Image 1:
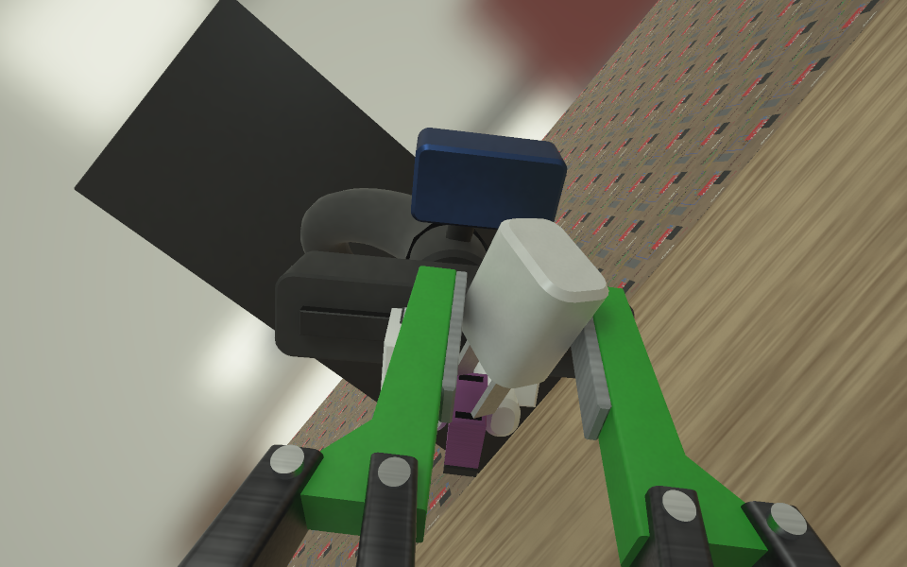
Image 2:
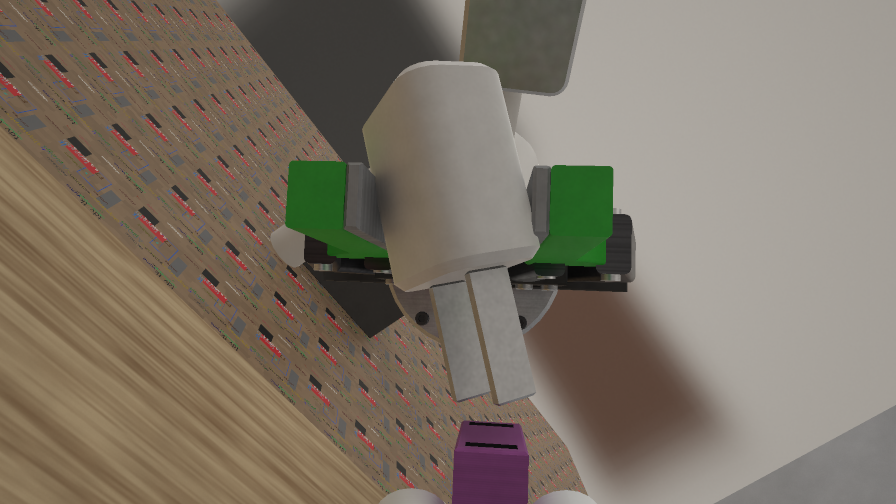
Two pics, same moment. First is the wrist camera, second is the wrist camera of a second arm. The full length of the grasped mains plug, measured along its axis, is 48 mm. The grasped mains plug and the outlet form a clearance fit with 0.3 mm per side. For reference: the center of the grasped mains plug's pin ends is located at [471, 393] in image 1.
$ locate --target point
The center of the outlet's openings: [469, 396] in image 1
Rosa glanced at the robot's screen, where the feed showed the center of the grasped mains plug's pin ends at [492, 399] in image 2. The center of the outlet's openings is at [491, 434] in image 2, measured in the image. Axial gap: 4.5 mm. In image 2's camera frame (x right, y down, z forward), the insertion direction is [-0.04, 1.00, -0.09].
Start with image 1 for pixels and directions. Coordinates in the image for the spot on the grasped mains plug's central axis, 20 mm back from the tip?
[501, 343]
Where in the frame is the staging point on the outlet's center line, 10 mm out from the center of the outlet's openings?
[473, 371]
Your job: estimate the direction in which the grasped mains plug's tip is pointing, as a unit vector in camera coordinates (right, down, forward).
[-0.33, 0.72, 0.61]
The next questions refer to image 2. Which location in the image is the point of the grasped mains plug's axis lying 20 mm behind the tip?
[463, 269]
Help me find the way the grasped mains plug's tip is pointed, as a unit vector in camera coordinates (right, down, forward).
[0.21, 0.97, -0.12]
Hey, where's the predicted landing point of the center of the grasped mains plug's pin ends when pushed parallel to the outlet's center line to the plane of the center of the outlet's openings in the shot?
[491, 430]
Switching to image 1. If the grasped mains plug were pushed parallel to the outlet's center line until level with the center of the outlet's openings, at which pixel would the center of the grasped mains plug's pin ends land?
[469, 404]
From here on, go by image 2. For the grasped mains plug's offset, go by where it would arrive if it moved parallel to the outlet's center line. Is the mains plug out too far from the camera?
Yes
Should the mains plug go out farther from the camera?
No
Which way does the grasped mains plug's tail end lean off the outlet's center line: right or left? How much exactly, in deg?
15 deg left
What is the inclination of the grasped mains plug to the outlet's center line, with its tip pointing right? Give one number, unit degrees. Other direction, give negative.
15
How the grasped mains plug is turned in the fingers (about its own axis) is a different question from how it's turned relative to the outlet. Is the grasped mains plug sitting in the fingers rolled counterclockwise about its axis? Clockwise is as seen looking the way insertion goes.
Yes
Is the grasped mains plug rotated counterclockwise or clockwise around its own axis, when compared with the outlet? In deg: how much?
31 deg counterclockwise
